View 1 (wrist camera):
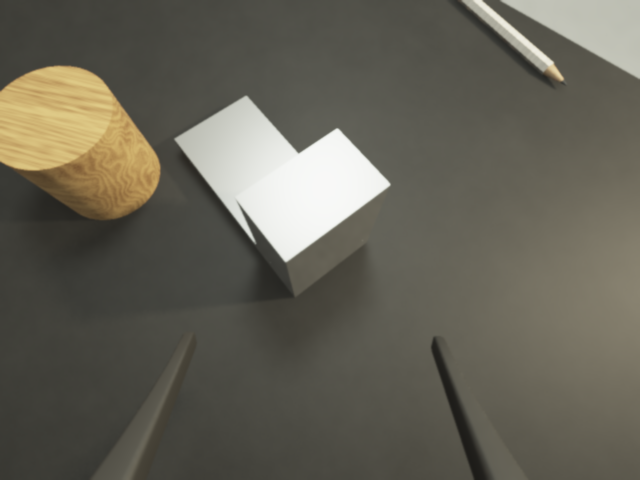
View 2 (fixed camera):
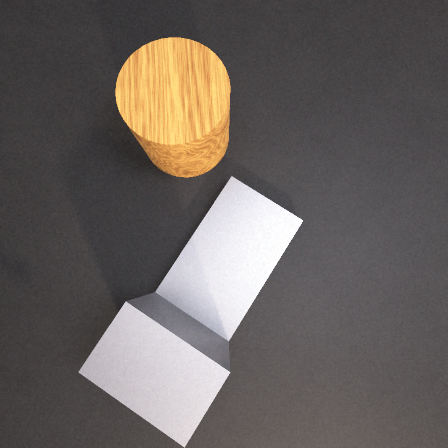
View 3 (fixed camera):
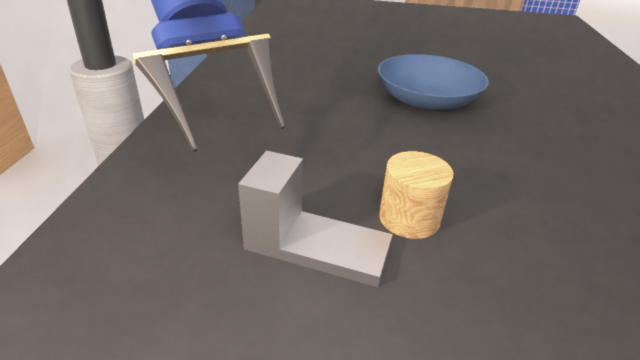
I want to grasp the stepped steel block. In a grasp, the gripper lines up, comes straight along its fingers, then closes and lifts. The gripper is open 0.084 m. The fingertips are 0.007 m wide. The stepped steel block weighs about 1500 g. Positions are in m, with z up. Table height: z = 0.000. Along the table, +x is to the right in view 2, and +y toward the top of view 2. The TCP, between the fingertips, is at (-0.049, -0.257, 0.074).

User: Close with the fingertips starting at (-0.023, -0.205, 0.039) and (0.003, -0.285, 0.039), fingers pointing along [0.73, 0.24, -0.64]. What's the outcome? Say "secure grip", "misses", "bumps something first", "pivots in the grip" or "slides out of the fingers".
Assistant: slides out of the fingers
